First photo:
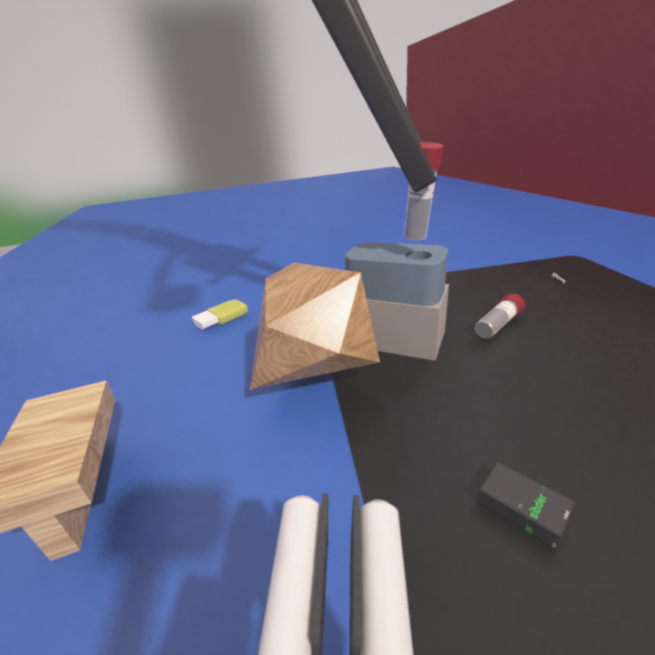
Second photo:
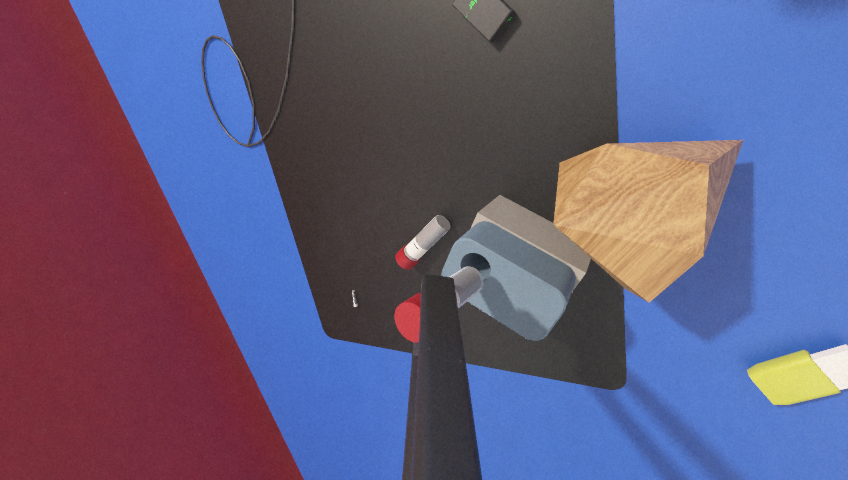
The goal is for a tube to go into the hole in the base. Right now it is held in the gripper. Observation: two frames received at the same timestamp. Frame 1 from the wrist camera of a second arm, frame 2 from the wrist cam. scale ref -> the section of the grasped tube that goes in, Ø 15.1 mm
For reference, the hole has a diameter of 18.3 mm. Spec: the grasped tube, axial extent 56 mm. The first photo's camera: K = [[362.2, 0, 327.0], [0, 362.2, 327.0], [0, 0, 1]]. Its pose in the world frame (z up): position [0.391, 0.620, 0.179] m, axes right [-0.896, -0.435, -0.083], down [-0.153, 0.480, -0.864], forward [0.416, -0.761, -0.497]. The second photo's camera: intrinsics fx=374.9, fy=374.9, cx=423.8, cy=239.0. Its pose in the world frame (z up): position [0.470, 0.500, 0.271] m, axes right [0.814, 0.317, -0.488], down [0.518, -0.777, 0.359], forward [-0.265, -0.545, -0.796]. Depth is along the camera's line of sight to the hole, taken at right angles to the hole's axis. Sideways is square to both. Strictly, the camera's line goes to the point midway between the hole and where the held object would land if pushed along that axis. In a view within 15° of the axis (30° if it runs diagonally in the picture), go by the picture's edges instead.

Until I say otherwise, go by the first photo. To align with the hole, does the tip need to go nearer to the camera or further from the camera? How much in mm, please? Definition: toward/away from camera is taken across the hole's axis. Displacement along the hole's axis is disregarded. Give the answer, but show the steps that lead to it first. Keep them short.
The first photo: tip at (414, 237), hole at (418, 255)
The second photo: tip at (471, 279), hole at (475, 267)
Let g be the gap along the axis, d the offset away from the first photo's camera, and s the offset to the right in the first photo
s ≈ -2.8 mm
In the first photo it looks 11.6 mm out along the axis: 0.94 g + 0.33 d = 11.6
In the second photo it looks 6.1 mm out along the axis: 0.56 g + 0.75 d + 0.35 s = 6.1
Solving: g = 12.2 mm, d = 0.3 mm
Answer: nearer, 0.3 mm
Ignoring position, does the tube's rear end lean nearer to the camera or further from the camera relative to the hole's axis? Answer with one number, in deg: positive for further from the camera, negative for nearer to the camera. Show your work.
If it were straight, the tube would be seen about 73° from end-on
It's seen about 68° from end-on
Its rear end leans 73 - 68 = 5° nearer to the camera, so its tip points further from the camera
Answer: -5
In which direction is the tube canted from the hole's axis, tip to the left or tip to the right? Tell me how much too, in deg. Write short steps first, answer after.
Tip at (414, 237)
50 mm back along its center line: (425, 156)
If it were straight, that would be at (417, 155)
The difference has a component of 8.1 px to the right
At about 1.75 px/mm, that's 8.1 / 1.75 = 4.6 mm
Its rear end leans asin(4.6 / 50) = 5° that way, so its tip points to the left
Answer: left, 5°
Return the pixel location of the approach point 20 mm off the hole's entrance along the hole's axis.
(419, 225)
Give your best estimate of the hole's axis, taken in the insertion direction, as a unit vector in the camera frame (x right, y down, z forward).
[0.08, 0.86, 0.50]
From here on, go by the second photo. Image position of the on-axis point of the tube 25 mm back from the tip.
(448, 296)
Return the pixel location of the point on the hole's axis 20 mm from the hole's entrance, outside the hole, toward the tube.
(461, 283)
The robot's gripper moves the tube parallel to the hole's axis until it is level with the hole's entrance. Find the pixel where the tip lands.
(479, 269)
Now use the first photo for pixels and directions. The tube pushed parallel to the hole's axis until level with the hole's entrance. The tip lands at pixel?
(413, 255)
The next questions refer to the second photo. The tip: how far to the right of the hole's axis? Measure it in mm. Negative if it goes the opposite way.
2.7
